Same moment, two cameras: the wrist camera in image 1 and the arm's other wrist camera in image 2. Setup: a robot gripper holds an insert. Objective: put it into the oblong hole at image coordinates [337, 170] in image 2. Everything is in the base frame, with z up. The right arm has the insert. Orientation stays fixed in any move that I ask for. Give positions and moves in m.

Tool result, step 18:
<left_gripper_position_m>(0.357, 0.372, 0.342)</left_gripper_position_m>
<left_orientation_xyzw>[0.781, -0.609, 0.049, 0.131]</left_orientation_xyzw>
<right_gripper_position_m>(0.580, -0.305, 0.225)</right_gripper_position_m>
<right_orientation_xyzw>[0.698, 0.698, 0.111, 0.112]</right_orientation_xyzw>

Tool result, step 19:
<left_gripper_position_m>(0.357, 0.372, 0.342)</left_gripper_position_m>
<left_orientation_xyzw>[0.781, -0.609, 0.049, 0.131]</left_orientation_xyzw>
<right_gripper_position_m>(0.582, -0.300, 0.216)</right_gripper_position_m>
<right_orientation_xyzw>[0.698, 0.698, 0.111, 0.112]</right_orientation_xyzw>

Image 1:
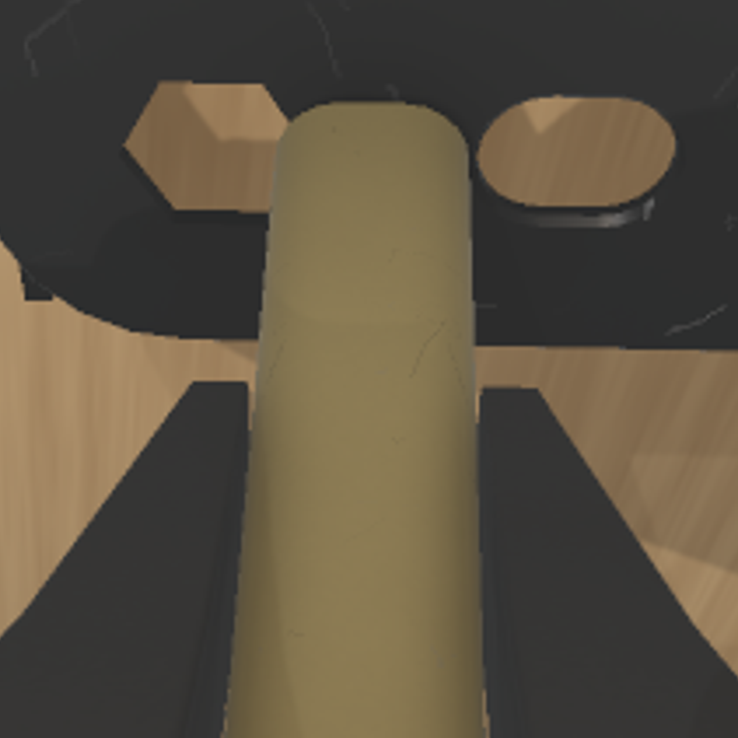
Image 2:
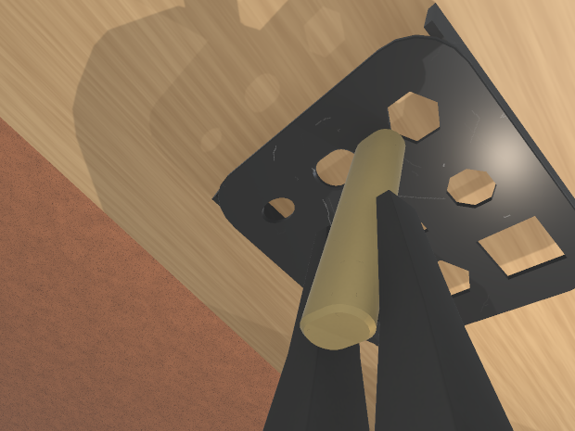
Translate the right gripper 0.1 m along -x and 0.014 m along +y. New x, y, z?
(0.482, -0.286, 0.216)

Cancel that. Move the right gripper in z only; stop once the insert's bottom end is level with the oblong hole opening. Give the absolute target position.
(0.582, -0.300, 0.214)

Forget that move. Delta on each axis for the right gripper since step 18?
(0.002, 0.005, -0.009)
